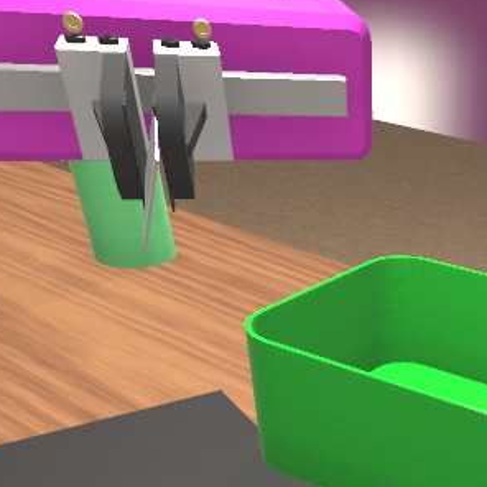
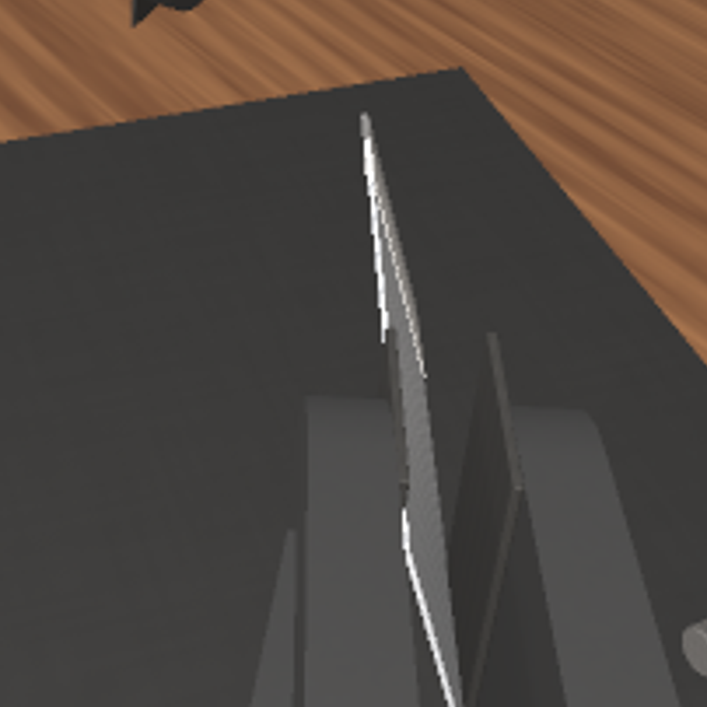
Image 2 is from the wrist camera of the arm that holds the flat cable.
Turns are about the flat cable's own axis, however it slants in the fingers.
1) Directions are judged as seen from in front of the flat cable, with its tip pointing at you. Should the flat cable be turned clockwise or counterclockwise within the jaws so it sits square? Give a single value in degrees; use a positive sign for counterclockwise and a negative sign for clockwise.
17.7
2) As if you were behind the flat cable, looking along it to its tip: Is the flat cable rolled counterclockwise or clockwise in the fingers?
counterclockwise
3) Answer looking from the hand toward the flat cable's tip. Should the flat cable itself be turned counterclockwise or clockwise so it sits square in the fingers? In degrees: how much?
clockwise, 17.7°
